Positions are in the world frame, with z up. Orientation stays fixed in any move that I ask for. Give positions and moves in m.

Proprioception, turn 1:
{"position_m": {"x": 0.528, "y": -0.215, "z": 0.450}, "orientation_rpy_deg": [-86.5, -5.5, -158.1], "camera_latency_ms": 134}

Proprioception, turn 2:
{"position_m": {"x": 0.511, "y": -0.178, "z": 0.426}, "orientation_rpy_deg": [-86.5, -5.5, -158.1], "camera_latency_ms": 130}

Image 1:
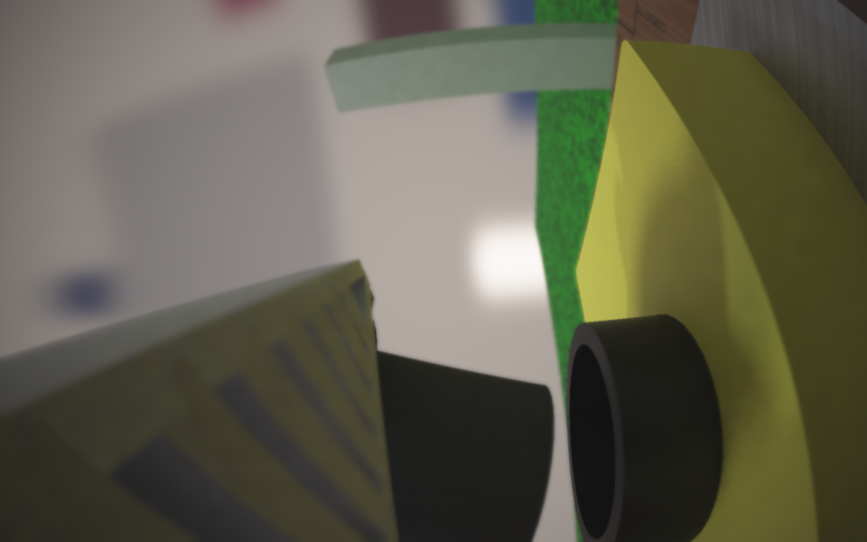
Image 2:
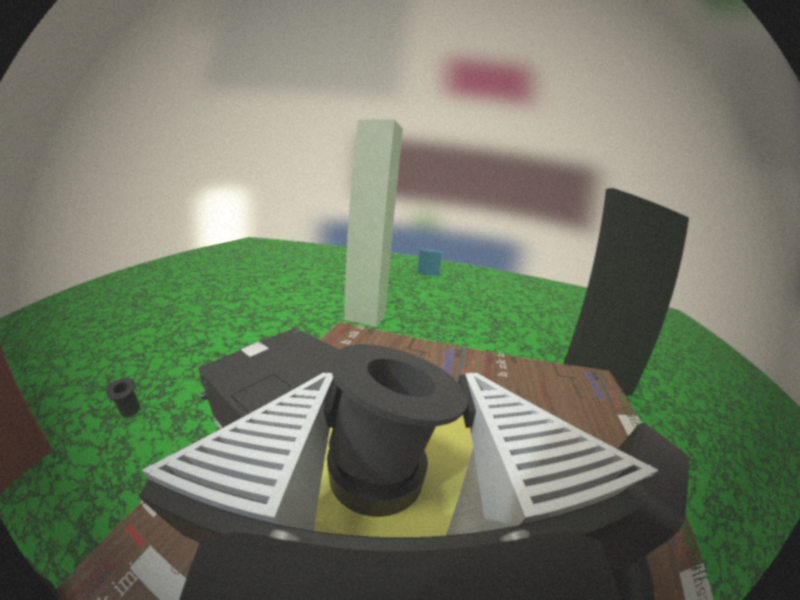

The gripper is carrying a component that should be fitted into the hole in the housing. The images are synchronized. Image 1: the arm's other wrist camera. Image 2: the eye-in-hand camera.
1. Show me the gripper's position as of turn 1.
{"x": 0.528, "y": -0.215, "z": 0.450}
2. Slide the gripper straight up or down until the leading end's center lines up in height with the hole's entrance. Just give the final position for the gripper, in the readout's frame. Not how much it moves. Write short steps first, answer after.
Now at {"x": 0.511, "y": -0.178, "z": 0.426}
Move by {"x": 0.000, "y": 0.000, "z": -0.011}
x: 0.511 + 0.000 = 0.511
y: -0.178 + 0.000 = -0.178
z: 0.426 - 0.011 = 0.415
So: {"x": 0.511, "y": -0.178, "z": 0.415}
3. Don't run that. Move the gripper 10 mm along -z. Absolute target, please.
{"x": 0.511, "y": -0.178, "z": 0.416}
